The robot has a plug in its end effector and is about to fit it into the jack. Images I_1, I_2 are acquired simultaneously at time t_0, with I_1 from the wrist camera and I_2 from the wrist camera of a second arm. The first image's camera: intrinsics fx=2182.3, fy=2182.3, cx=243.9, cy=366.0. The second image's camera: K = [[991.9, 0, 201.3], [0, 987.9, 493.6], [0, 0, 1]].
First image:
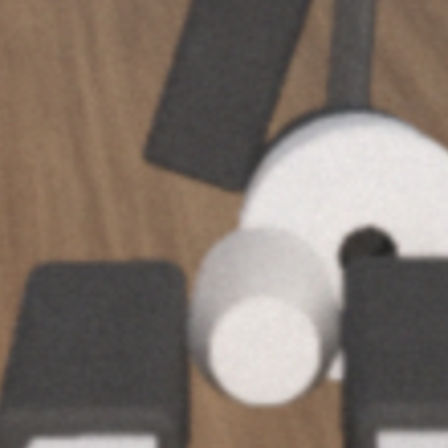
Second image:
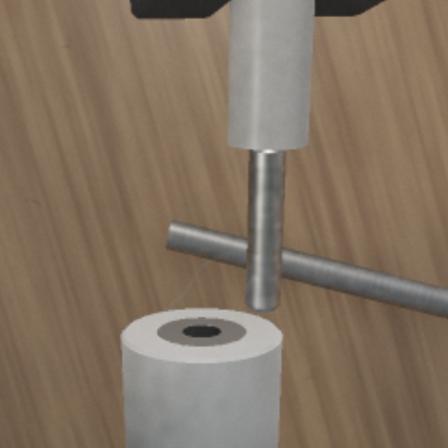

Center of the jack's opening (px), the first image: (368, 256)
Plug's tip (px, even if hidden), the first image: (263, 261)
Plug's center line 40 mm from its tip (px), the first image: (264, 348)
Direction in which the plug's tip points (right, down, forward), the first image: [0.01, -0.16, 0.99]
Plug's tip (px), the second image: (262, 308)
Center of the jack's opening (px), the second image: (201, 331)
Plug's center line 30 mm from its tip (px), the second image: (271, 18)
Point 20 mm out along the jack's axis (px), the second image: (201, 146)
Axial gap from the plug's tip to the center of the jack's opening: 1.9 mm
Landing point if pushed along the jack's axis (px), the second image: (262, 324)
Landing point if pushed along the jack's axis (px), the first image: (263, 258)
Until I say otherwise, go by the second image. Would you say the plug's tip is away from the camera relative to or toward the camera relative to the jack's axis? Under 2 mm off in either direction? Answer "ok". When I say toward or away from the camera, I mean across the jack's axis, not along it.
Away
